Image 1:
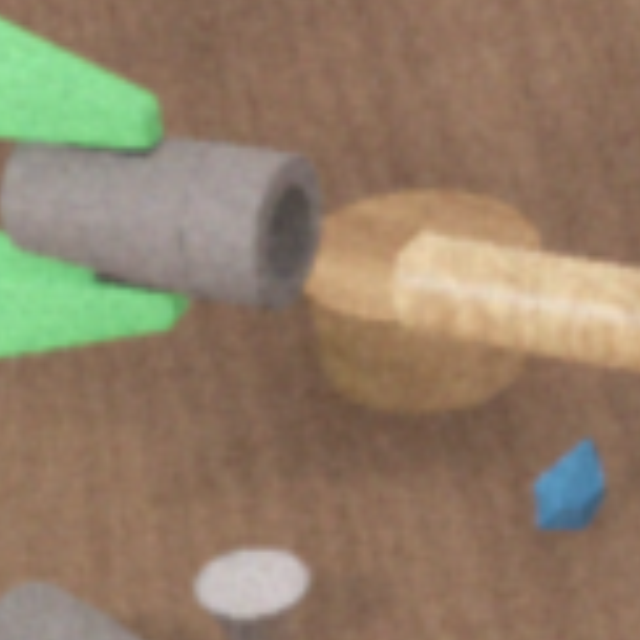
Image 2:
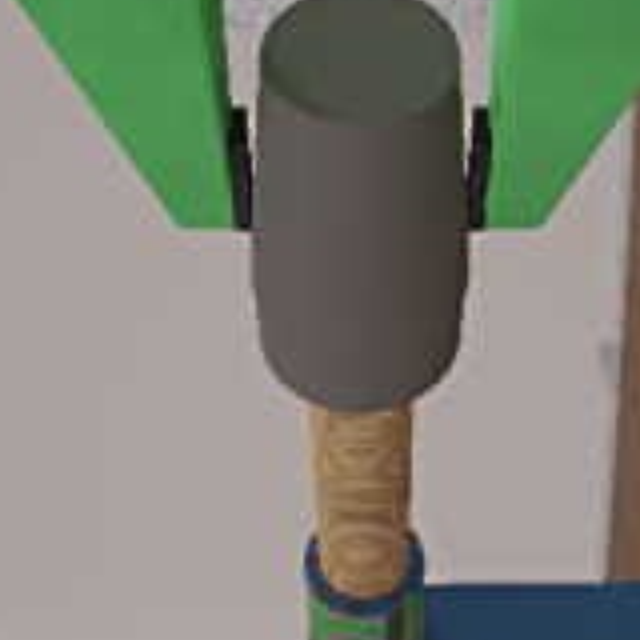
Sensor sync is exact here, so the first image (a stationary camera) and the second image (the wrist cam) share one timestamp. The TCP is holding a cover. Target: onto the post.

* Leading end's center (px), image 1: (289, 233)
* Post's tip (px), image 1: (409, 280)
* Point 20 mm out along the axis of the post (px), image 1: (299, 261)
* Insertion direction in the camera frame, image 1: [0.91, 0.21, -0.36]
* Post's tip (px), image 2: (359, 386)
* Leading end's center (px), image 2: (360, 329)
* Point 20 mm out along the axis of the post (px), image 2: (357, 305)
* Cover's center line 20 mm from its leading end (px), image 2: (360, 230)
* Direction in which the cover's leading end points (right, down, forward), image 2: [0.00, 0.49, 0.87]
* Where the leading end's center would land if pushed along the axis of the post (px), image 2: (362, 434)
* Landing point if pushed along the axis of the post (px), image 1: (430, 257)
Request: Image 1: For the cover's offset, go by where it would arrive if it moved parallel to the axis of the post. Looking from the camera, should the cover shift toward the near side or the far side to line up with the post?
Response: Near side
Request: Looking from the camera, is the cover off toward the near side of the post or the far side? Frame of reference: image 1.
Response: Far side
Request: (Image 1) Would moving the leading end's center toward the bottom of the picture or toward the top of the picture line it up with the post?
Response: Down
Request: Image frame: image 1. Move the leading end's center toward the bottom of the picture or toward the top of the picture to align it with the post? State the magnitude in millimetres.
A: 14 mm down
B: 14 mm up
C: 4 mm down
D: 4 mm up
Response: C
